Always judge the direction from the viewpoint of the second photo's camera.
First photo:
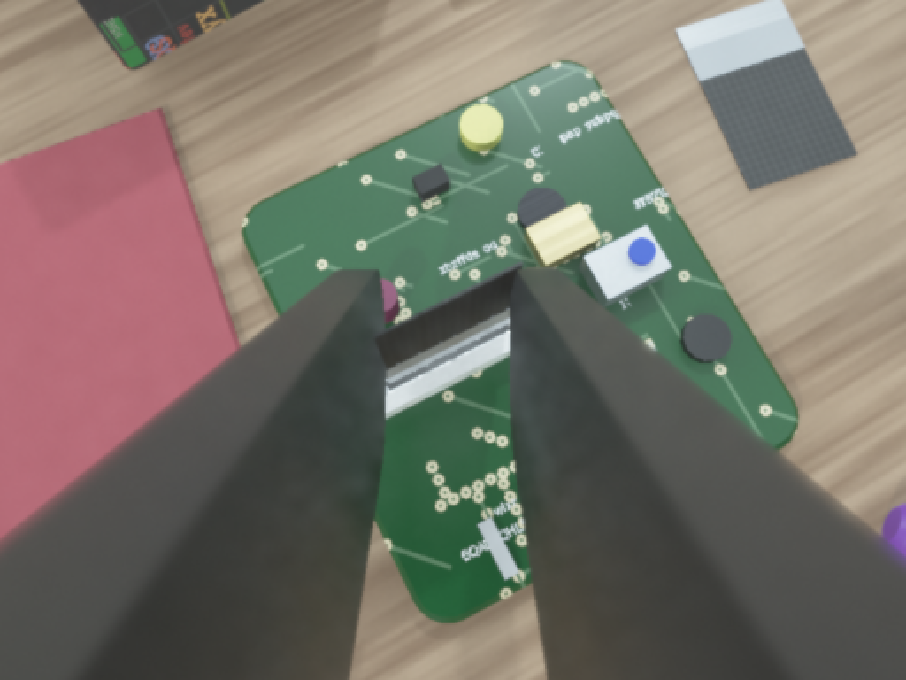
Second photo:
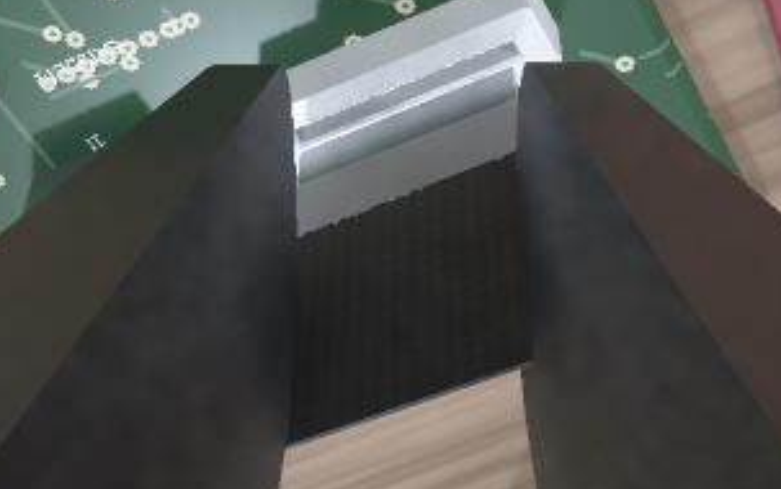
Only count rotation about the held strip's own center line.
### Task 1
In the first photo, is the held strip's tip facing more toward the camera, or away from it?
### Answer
Away

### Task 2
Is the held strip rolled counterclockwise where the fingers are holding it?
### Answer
Yes
